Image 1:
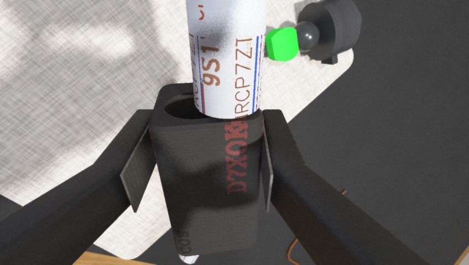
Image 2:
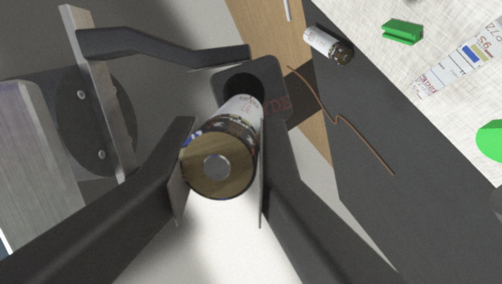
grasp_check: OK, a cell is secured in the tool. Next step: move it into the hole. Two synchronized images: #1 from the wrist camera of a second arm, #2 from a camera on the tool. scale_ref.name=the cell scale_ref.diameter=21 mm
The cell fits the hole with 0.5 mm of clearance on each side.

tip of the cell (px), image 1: [227, 103]
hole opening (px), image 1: [197, 103]
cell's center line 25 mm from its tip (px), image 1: [227, 19]
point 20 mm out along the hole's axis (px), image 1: [191, 41]
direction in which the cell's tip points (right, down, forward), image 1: [-0.01, 0.83, 0.56]
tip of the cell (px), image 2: [243, 114]
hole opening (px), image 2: [243, 94]
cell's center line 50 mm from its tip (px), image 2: [228, 143]
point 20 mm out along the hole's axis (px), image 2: [241, 98]
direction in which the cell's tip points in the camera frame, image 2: [0.06, -0.30, 0.95]
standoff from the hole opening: 1 mm
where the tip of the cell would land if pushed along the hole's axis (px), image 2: [243, 114]
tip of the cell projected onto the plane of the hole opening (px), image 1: [227, 106]

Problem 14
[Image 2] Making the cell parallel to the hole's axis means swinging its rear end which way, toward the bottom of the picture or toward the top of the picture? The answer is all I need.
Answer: up

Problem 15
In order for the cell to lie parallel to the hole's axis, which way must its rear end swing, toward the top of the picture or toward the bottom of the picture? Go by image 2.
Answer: up

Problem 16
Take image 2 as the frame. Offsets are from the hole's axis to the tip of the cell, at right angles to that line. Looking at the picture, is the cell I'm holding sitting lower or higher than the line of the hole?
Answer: lower

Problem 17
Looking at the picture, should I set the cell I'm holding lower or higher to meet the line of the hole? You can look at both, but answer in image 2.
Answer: higher

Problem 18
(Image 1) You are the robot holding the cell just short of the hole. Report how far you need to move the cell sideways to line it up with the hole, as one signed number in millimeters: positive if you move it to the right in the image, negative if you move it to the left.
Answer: -10 mm
